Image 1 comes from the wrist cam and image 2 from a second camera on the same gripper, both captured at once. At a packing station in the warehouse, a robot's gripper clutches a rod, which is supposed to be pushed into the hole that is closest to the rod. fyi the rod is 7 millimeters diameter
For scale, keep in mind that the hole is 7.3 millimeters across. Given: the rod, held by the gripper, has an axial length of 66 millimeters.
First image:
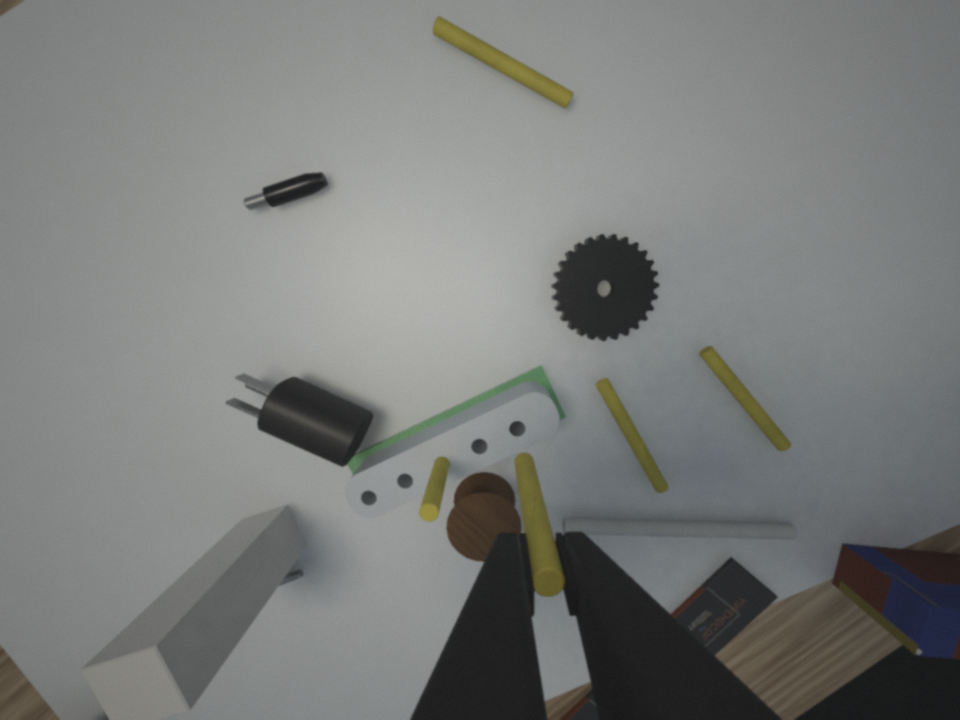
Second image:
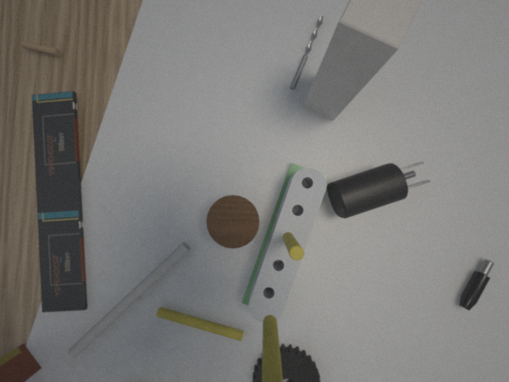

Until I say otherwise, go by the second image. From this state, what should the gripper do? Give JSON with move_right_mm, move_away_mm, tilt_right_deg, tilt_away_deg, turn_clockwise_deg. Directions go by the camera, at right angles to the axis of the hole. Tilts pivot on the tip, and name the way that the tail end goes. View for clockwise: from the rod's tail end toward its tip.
{"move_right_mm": 0.0, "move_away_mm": 0.0, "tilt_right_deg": 0, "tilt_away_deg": 0, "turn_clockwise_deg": 0}

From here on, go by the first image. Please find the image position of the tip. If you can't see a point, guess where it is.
(523, 461)

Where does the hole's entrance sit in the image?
(517, 428)

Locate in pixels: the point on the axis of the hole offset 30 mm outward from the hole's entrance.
(522, 454)

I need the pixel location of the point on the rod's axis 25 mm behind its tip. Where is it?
(530, 493)

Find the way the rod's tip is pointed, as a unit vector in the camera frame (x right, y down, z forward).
[0.00, -0.17, 0.99]

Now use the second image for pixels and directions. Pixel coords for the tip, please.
(270, 321)

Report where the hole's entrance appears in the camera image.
(268, 292)

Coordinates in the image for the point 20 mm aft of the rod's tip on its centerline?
(271, 346)

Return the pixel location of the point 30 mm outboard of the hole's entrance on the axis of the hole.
(269, 315)

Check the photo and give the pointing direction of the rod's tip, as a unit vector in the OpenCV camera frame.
[0.04, 0.02, 1.00]

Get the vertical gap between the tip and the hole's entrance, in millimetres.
37

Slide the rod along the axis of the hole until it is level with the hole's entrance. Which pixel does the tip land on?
(268, 292)

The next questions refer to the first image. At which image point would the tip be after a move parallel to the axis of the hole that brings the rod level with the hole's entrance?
(517, 428)
